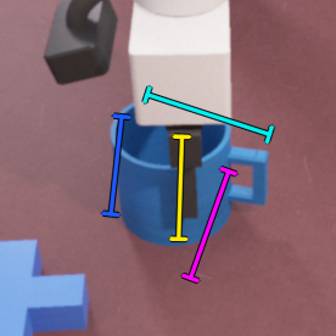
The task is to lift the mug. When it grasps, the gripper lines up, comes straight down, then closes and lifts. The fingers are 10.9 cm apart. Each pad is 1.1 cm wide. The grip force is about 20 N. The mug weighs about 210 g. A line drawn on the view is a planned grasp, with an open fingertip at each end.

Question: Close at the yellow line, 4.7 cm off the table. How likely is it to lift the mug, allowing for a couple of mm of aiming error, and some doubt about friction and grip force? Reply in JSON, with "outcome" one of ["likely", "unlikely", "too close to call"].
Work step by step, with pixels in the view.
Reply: Open fingertips: (182, 136) and (178, 238)
Way in: clear.
The fingers overlap it by 3.0 cm from their tips.
Width at the pads: 0.4 cm
Once gripped, the pads press on it head-on.
Weight: about 210 g
Center of mass: (181, 177), 3.9 cm horizontally from the middle of where it's gripped
The pads can hold that.
Answer: {"outcome": "likely"}
